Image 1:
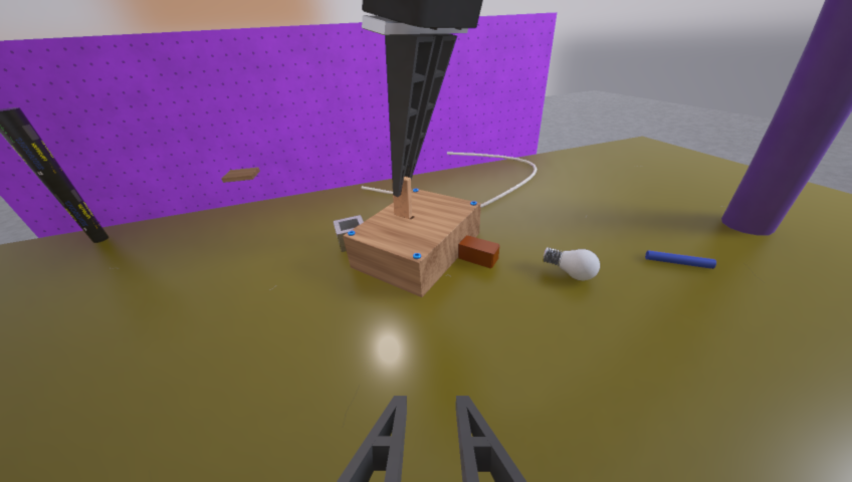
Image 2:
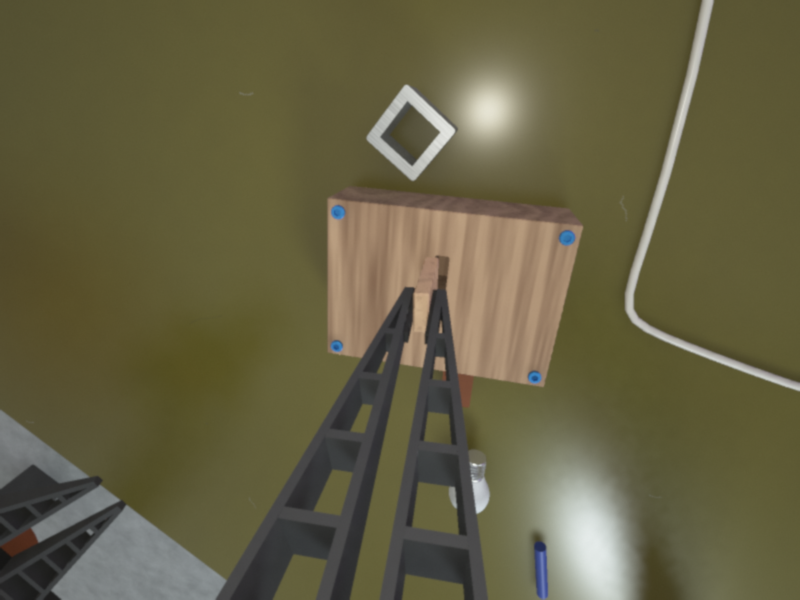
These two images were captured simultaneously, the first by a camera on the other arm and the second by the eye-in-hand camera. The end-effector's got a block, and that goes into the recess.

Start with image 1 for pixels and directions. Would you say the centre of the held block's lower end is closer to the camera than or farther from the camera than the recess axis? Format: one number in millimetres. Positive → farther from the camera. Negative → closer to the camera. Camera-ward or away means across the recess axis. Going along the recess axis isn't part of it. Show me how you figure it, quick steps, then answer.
Image 1: tip at (403, 215), recess at (405, 216)
Image 2: tip at (431, 274), recess at (440, 274)
Let g be the gap along the axis, d the offset away from image 1's camera, and s the offset to the right in image 1
s ≈ -2.6 mm
In image 1 it looks 0.4 mm out along the axis: 0.88 g + 0.48 d = 0.4
In image 2 it looks 1.1 mm out along the axis: 0.35 g - 0.7 d + 0.62 s = 1.1
Solving: g = 2.0 mm, d = -2.9 mm
Answer: -2.9
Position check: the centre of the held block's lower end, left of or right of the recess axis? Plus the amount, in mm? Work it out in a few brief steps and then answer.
Tip at (403, 215), recess at (405, 216)
Gap along the axis ≈ 2.1 mm
Pushed straight in, it lands at (403, 217)
Its miss has a component of 2.8 px left
Scale that way ≈ 1.06 px/mm
Offset = 2.8 / 1.06 = 2.6 mm
Answer: left, 2.6 mm
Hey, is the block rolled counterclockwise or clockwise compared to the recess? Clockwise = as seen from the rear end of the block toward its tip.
counterclockwise
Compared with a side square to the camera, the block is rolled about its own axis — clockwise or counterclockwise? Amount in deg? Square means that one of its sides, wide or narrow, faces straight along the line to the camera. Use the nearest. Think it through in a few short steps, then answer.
Across its tip, its midline runs from (396, 213) to (410, 217)
Square to the camera, that would run from (394, 216) to (411, 215)
So it's rolled about 35° clockwise
Answer: clockwise, 35 degrees
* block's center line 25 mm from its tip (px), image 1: (401, 191)
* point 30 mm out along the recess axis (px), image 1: (402, 186)
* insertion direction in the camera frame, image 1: [0.05, 0.83, 0.55]
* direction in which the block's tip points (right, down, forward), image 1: [0.00, 0.82, 0.57]
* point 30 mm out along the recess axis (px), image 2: (432, 299)
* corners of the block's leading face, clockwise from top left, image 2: (427, 257), (437, 258), (435, 289), (425, 289)
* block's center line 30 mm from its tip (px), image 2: (423, 303)
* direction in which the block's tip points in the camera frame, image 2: [0.17, -0.44, 0.88]
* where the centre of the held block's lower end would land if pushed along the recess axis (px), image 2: (432, 272)
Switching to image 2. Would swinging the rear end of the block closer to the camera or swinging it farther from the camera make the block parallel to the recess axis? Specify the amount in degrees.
closer, 3 degrees
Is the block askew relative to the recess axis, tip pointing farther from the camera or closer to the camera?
closer
